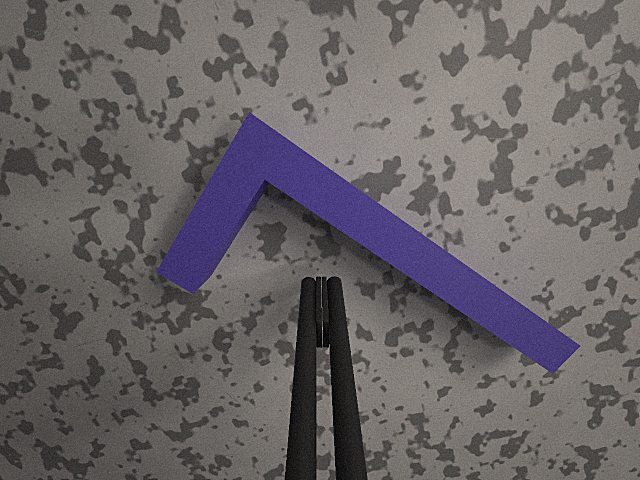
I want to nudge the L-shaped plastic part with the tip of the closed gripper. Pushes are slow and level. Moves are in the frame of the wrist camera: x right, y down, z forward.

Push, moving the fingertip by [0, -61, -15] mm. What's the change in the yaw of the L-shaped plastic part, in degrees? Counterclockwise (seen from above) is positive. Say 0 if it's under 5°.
-19

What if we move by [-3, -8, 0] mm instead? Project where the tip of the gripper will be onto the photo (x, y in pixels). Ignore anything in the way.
[313, 269]

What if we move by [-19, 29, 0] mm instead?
[272, 361]
